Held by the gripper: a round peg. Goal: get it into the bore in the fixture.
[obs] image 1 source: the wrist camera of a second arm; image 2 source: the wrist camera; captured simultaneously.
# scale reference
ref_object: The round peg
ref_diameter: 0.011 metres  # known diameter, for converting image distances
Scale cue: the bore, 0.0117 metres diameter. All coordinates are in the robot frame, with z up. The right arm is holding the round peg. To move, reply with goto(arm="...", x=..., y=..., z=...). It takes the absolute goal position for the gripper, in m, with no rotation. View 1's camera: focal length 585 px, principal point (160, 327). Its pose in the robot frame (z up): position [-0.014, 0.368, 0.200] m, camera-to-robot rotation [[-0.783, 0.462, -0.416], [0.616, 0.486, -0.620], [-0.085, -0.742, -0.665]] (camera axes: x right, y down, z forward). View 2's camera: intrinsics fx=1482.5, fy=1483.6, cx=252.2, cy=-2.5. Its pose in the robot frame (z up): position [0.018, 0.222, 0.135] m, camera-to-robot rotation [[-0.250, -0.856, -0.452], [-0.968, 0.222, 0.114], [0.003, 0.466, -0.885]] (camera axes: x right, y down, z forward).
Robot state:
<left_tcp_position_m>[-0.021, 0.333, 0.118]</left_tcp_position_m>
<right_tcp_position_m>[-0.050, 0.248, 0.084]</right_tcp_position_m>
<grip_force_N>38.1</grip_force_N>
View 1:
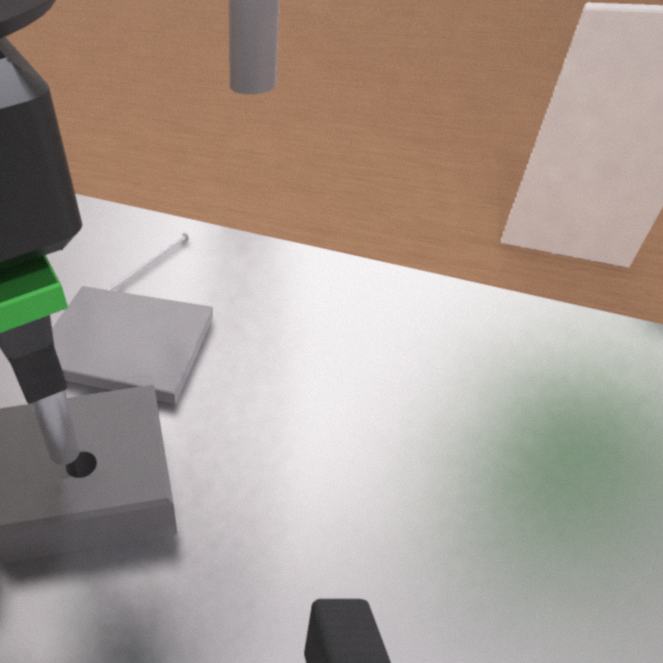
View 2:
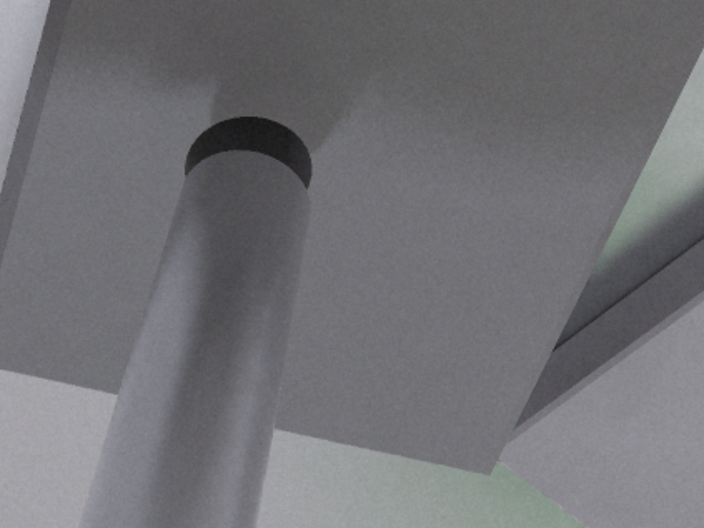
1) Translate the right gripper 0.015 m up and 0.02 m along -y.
goto(arm="right", x=-0.050, y=0.228, z=0.099)

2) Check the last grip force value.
38.1 N
